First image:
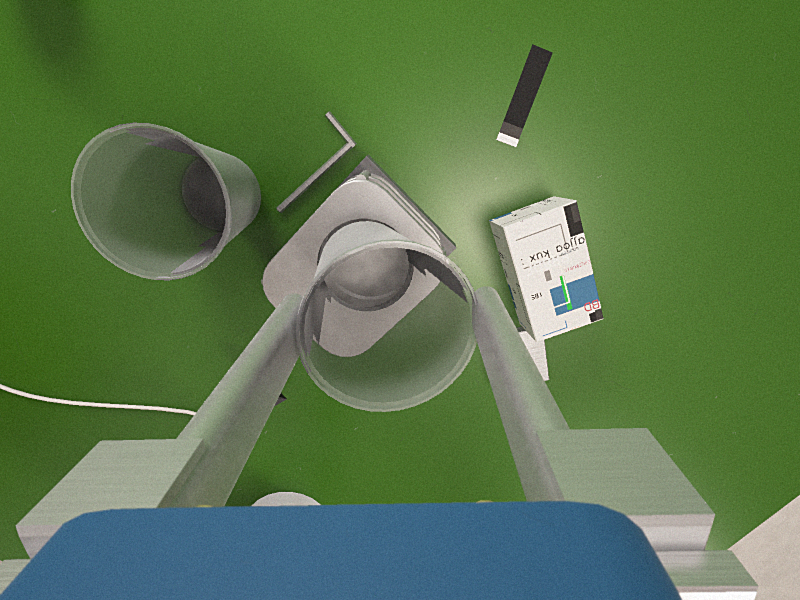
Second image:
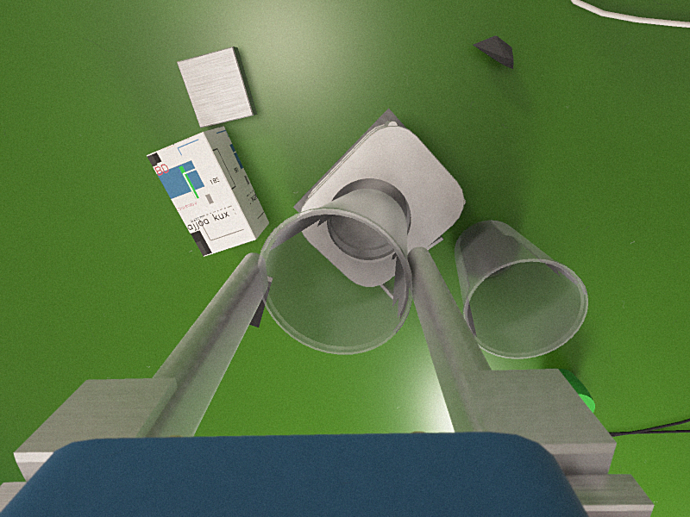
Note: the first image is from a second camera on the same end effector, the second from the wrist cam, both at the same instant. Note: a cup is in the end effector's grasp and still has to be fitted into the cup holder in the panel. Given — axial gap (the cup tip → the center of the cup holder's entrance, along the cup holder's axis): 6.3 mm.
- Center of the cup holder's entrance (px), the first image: [365, 266]
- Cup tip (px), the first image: [365, 266]
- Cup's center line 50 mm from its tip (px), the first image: [379, 302]
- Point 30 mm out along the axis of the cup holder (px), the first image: [358, 286]
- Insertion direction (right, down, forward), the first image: [0.02, -0.37, 0.93]
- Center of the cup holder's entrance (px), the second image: [368, 220]
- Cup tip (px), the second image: [367, 227]
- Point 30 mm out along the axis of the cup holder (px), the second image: [370, 236]
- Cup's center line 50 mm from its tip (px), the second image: [348, 260]
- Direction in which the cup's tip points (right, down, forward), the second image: [0.22, -0.37, 0.90]
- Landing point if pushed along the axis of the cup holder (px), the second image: [367, 224]
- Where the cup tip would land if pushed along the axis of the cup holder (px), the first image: [366, 262]
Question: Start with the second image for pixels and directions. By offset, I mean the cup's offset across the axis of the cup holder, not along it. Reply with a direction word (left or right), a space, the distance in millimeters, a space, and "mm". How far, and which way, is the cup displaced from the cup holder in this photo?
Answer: left 1.2 mm
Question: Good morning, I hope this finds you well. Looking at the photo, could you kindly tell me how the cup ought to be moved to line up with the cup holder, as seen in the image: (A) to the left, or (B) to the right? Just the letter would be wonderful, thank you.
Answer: B
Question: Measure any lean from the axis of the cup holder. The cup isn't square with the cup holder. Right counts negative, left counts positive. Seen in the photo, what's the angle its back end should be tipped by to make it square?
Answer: -12°
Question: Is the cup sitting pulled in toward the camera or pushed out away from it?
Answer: Pushed out away from the camera, 2.1 mm.
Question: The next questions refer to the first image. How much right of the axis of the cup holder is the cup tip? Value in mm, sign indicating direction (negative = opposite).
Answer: 0.1
